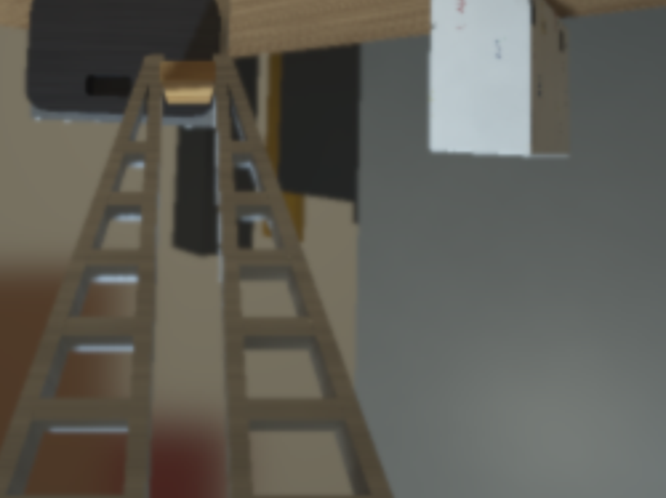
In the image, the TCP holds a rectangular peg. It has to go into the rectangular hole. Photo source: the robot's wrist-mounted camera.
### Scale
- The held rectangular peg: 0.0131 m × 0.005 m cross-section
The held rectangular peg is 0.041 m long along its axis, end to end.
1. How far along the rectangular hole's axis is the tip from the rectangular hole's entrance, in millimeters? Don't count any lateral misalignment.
Hard to tell from this far: probably 0 to 13 mm. A closer look would help.
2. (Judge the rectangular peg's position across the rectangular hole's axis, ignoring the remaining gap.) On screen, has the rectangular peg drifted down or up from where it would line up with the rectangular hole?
Down
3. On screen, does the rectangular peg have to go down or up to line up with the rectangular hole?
Up
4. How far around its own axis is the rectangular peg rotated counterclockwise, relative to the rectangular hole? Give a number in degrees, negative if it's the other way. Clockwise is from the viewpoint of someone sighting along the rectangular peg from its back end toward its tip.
3
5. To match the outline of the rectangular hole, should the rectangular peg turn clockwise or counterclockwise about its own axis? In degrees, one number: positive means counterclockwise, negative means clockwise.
-3
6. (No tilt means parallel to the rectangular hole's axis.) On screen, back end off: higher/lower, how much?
Higher, 4°
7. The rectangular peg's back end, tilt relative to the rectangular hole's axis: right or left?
Right
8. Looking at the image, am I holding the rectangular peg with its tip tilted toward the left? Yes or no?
Yes
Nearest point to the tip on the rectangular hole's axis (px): (104, 84)
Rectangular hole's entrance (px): (108, 85)
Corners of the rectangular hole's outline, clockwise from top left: (86, 74), (132, 75), (130, 97), (84, 95)
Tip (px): (188, 94)
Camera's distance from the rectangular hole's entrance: 18.7 cm
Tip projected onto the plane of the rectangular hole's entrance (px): (190, 95)
